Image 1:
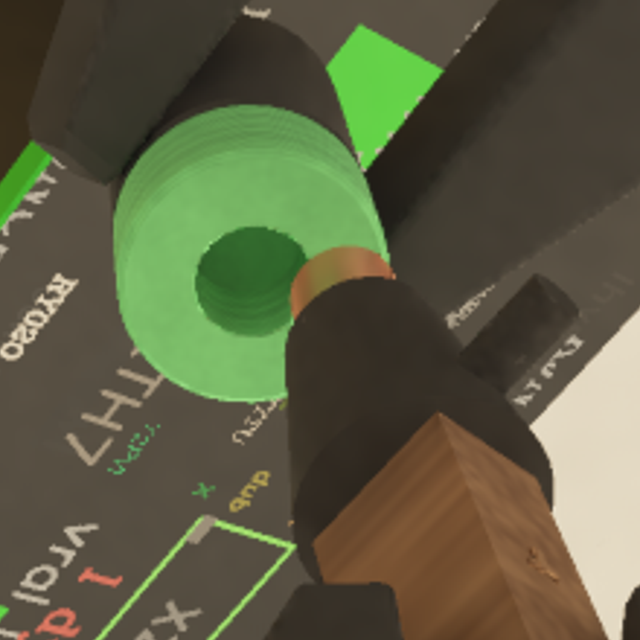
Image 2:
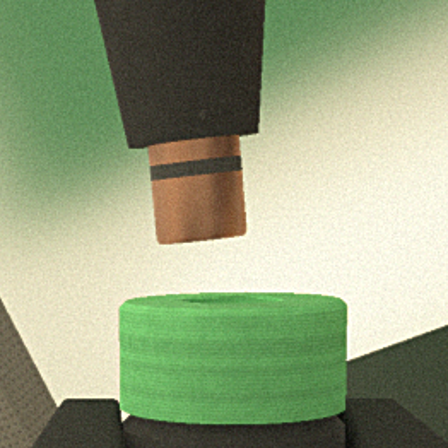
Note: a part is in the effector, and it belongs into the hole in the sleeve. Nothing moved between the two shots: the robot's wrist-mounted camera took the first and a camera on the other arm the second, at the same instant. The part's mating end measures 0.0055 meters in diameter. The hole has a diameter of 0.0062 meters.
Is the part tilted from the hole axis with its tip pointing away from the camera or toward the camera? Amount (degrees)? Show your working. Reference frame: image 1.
If it were straight, the part would be seen about 25° from end-on
It's seen about 30° from end-on
Its rear end leans 30 - 25 = 5° away from the camera, so its tip points toward the camera
Final answer: toward, 5°

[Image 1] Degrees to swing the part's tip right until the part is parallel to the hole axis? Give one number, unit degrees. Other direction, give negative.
3

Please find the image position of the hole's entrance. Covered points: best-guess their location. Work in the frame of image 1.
(253, 282)

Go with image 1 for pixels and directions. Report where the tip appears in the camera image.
(341, 292)

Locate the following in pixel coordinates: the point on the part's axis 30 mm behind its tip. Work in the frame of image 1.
(470, 635)

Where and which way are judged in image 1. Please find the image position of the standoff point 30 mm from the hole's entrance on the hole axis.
(311, 572)

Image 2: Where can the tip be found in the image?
(202, 239)

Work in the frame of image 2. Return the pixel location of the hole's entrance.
(232, 299)

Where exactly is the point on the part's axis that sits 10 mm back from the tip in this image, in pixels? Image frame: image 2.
(186, 69)

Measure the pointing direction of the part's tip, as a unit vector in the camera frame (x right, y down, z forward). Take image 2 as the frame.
[0.11, 0.98, 0.18]

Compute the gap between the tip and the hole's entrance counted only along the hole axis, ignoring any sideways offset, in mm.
3.9 mm

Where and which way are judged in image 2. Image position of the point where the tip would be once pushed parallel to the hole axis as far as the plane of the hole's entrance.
(201, 304)

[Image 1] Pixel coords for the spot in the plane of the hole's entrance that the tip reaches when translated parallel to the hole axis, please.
(333, 261)
